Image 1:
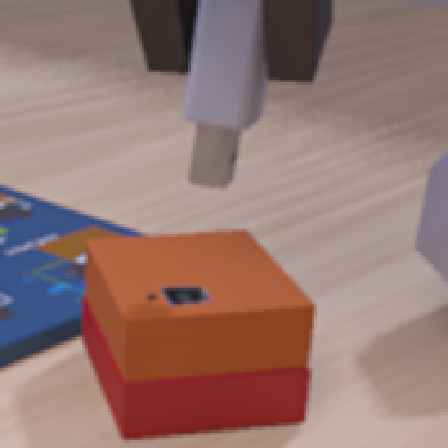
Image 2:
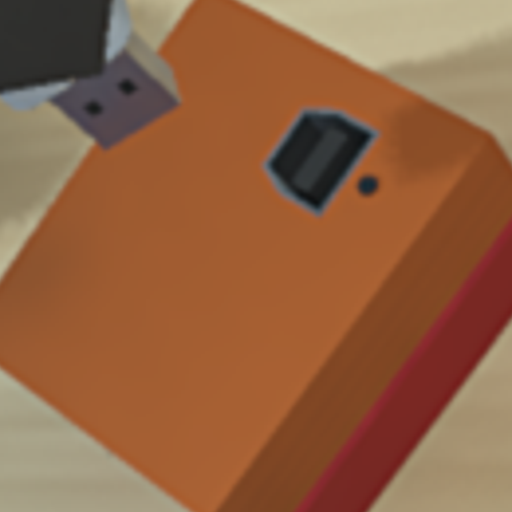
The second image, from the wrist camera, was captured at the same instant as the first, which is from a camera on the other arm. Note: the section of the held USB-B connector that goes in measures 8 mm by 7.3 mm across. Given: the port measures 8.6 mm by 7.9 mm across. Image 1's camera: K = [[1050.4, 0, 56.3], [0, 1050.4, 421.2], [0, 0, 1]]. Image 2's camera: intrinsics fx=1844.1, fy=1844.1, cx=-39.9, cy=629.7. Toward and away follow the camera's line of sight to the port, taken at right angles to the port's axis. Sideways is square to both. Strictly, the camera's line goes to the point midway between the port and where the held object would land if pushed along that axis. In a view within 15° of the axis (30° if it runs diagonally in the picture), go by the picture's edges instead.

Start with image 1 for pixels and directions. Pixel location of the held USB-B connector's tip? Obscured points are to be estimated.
[211, 182]
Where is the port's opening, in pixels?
[185, 295]
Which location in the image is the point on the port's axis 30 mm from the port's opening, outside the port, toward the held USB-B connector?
[193, 143]
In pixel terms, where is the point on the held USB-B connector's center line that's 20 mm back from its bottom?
[229, 76]
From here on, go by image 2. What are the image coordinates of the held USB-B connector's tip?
[136, 98]
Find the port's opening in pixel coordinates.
[316, 155]
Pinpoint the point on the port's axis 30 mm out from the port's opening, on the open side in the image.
[181, 3]
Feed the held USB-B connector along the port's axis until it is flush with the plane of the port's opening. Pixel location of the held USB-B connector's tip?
[229, 190]
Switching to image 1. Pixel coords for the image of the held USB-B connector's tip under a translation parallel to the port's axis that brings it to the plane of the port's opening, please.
[205, 279]
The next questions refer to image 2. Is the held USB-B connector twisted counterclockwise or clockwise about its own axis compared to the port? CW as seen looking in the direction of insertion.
clockwise
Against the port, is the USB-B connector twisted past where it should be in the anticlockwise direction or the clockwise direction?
clockwise
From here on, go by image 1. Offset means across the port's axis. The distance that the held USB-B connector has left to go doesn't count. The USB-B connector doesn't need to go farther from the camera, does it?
No, it doesn't.
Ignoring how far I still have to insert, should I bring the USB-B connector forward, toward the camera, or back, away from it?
I should bring it forward.
